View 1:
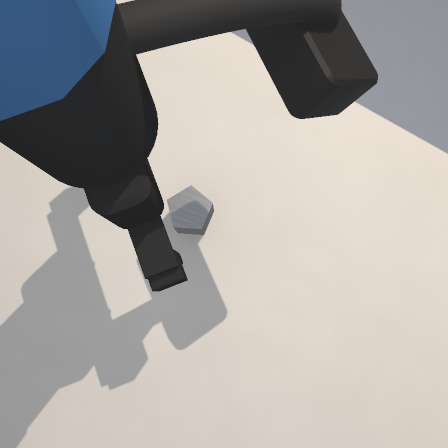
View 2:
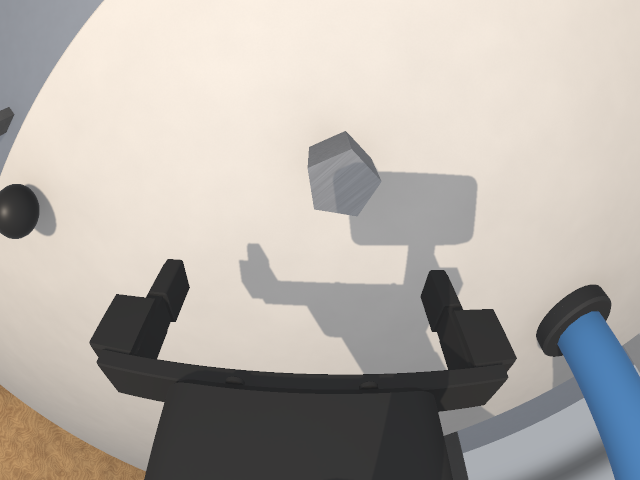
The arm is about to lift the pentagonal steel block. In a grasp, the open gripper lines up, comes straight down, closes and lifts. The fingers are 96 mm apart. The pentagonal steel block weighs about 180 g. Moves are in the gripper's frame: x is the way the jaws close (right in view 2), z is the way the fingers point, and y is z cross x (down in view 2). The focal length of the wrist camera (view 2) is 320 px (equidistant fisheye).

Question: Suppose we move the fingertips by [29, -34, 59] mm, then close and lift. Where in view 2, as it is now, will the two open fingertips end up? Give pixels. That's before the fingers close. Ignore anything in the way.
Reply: [273, 145] and [457, 160]

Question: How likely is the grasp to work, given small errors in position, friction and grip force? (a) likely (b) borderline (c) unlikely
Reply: a

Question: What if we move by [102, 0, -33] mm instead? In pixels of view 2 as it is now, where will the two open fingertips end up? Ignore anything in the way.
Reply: [462, 349] and [620, 325]

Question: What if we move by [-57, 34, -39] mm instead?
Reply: [73, 375] and [278, 411]

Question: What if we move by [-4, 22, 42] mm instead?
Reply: [211, 254] and [386, 262]

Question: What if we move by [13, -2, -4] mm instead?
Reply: [213, 278] and [457, 286]

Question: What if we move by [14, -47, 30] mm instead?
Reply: [227, 137] and [459, 153]

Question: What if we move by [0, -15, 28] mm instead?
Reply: [201, 207] and [415, 216]
